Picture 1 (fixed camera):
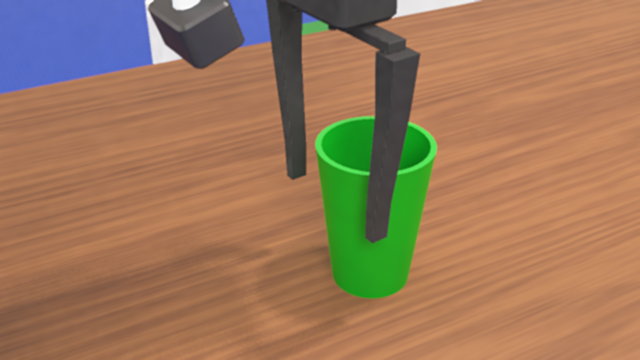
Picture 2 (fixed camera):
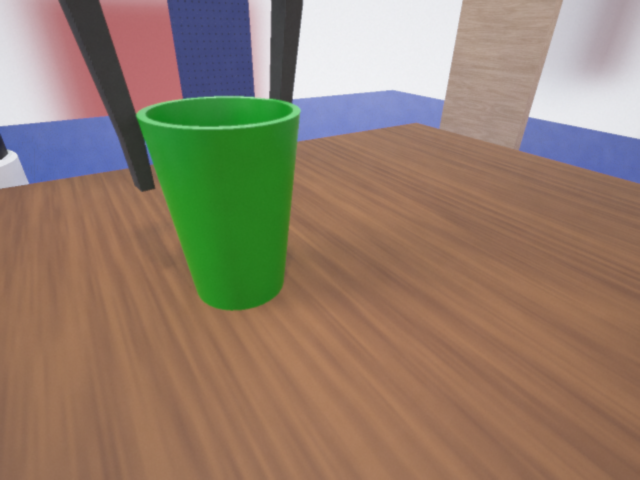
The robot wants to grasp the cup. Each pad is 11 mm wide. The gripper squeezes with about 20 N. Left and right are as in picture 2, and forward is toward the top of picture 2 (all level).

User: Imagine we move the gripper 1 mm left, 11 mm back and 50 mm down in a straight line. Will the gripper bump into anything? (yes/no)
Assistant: no
